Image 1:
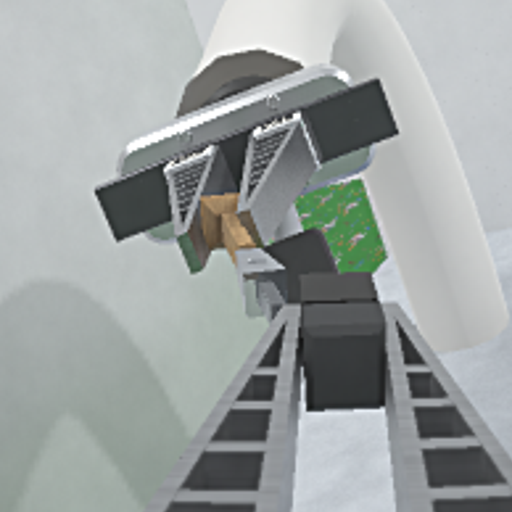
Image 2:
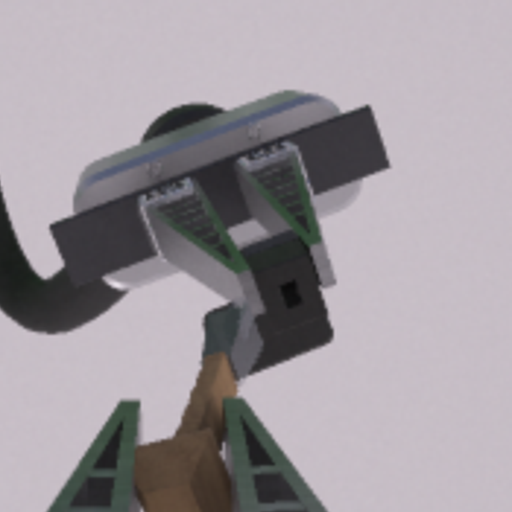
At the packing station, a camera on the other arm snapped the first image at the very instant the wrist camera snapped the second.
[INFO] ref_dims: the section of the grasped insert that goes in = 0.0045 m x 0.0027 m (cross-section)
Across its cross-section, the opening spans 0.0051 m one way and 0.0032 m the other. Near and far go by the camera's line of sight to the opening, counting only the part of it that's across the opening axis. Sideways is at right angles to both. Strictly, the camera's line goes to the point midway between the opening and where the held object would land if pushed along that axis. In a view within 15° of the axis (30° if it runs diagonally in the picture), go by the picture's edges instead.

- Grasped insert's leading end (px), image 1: (278, 316)
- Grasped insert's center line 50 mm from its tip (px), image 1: (236, 240)
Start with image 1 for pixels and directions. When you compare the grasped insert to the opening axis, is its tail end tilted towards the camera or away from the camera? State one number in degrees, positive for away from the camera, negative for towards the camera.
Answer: 1
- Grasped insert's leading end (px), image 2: (243, 307)
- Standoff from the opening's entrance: 0.8 mm
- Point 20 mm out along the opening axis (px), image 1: (329, 272)
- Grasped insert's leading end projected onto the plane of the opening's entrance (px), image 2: (243, 306)
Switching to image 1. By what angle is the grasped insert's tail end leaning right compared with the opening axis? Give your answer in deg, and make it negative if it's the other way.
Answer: -11
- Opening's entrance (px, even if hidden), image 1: (336, 310)
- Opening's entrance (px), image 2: (291, 294)
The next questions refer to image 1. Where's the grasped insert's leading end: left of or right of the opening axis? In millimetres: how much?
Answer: Left, 9.7 mm
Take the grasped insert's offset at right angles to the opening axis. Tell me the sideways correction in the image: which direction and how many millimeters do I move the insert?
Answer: Right, 9.7 mm
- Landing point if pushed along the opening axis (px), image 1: (278, 318)
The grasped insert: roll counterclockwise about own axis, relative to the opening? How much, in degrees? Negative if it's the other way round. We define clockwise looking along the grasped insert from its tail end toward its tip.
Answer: -1
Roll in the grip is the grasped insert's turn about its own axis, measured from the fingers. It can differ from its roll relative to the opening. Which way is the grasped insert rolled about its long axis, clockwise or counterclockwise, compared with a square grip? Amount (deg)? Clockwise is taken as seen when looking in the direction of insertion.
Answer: Counterclockwise, 19°
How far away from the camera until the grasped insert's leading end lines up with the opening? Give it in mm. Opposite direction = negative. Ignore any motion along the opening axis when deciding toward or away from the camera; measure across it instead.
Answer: -0.7
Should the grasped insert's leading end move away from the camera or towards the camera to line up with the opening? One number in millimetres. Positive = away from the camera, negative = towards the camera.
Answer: -0.7
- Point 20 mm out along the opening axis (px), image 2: (306, 326)
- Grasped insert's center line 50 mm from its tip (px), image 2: (205, 422)
